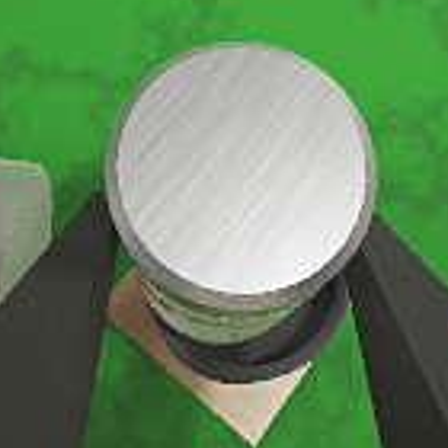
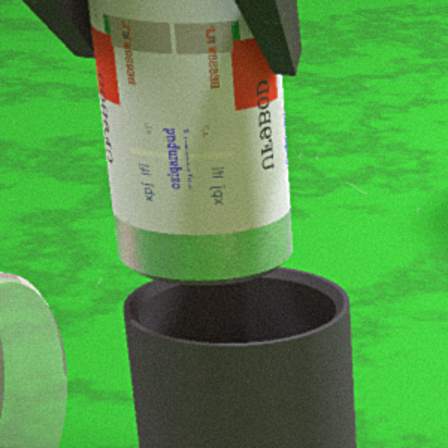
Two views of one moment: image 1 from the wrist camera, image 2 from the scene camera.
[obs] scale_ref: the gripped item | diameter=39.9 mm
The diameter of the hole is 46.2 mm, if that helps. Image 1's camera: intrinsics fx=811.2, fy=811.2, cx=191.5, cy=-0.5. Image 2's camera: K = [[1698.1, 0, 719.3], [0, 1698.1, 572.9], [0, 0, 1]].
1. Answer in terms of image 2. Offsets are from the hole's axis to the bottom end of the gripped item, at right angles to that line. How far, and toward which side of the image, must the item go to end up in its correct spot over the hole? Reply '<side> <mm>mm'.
right 6.2mm
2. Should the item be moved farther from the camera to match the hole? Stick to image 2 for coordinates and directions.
No
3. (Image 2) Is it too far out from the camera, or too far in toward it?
Too far out from the camera, 3.1 mm.
